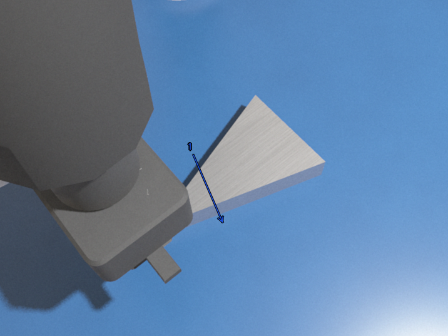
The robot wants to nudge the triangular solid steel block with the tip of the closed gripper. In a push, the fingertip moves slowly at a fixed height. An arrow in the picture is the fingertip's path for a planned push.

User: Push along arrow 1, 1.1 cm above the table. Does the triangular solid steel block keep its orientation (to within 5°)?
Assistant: No
